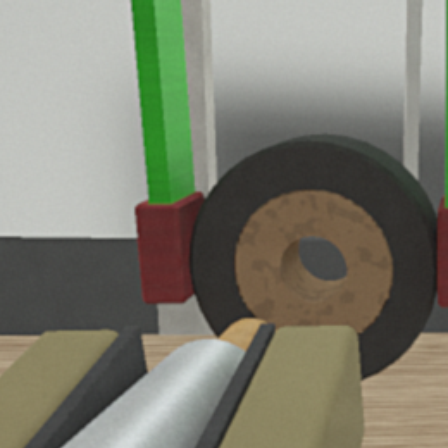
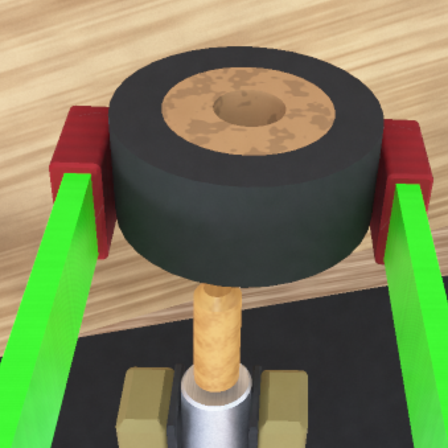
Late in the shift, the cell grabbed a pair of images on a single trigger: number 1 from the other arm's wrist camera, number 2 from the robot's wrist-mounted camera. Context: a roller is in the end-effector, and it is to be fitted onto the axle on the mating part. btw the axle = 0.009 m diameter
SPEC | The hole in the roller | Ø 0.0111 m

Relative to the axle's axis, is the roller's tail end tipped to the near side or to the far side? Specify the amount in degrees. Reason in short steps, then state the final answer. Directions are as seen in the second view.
If it were straight, the roller would be seen about 53° from end-on
It's seen about 53° from end-on
Its tail end leans 53 - 53 = 0°
So: 0 degrees

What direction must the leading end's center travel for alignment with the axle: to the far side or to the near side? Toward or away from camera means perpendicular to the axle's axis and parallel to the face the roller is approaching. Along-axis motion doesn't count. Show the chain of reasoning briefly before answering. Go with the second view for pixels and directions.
The second view: leading end at [246, 205], axle at [217, 287]
The first view: leading end at [313, 269], axle at [255, 345]
Let g be the gap along the axis, d the offset away from the second view's camera, and s the offset to the right in the second view
s ≈ 4.7 mm
In the second view it looks 13.4 mm out along the axis: 0.74 g + 0.67 d - 0.01 s = 13.4
In the first view it looks 15.7 mm out along the axis: 0.31 g - 0.72 d + 0.62 s = 15.7
Solving: g = 24.6 mm, d = -7.1 mm
So: Far side
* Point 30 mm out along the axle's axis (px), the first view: [291, 304]
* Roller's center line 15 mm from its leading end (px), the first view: [326, 254]
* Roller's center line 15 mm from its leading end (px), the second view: [249, 128]
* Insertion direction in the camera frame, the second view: [-0.11, 0.83, 0.54]
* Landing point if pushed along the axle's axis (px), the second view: [243, 314]
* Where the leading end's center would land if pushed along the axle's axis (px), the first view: [287, 298]

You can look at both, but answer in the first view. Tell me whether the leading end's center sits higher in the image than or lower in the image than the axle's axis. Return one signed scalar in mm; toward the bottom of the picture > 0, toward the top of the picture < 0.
-7.0

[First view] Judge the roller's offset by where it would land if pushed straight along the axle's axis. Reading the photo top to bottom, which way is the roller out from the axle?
Toward the top
